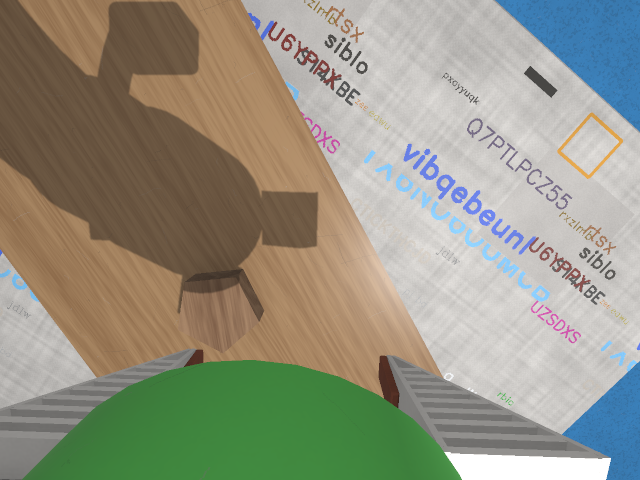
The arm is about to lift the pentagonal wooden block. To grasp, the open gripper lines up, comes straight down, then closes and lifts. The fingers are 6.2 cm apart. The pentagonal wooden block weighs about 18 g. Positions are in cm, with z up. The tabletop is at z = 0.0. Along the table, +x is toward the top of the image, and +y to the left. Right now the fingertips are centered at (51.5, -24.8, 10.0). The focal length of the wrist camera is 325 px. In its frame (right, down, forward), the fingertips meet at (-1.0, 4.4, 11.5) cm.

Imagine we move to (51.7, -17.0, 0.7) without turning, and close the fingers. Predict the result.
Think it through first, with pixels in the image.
Open fingertips: (135, 276) and (232, 279)
Their height above the table: 0.7 cm
Way in: a finger hits the pentagonal wooden block at (228, 278).
Answer: A finger hits the pentagonal wooden block on the way in.

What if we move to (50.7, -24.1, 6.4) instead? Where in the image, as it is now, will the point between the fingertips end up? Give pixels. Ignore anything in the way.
(285, 336)
